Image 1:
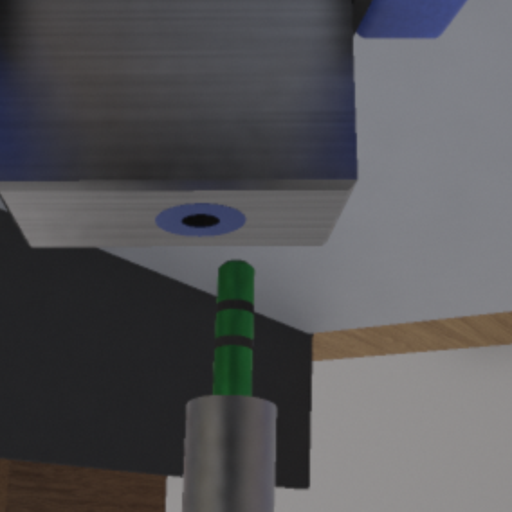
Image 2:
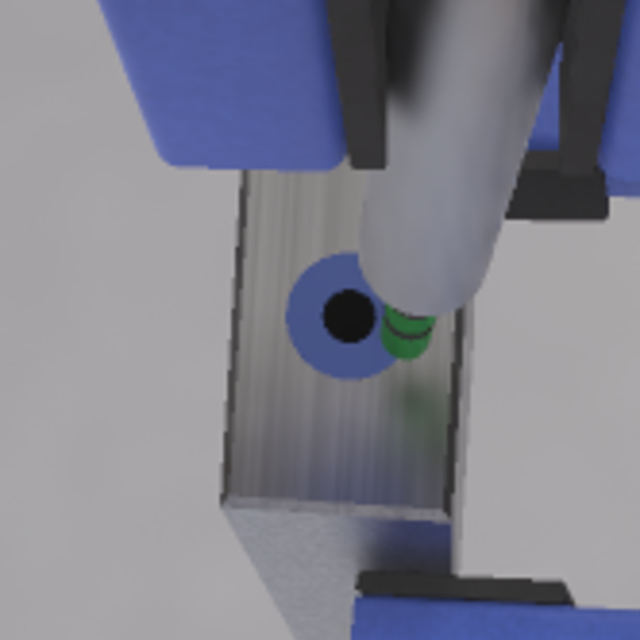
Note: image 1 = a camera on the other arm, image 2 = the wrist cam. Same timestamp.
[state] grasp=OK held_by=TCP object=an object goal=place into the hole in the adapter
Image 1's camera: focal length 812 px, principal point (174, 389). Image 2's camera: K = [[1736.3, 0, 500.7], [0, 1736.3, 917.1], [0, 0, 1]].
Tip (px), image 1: (236, 264)
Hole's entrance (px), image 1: (200, 220)
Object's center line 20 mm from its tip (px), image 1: (229, 471)
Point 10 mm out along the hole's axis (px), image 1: (200, 315)
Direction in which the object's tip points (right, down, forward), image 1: [0.05, -0.96, 0.27]
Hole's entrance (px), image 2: (349, 316)
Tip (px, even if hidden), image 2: (404, 337)
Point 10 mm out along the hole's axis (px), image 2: (340, 263)
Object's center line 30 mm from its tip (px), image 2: (452, 120)
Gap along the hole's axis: 6.1 mm
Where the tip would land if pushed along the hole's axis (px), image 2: (407, 366)
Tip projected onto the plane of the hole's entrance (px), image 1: (235, 204)

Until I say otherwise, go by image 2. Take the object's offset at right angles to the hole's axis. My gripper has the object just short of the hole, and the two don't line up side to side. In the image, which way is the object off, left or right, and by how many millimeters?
Right, 3.6 mm

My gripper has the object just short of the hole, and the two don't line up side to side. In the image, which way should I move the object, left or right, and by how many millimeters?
Left, 3.6 mm

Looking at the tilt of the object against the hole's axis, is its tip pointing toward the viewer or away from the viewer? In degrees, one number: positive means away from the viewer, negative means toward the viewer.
-1

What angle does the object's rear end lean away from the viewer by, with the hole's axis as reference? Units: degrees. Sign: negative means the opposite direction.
+1

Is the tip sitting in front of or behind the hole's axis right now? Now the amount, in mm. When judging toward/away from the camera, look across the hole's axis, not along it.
In front, 4.1 mm

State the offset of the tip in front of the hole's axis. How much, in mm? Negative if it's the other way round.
+4.1
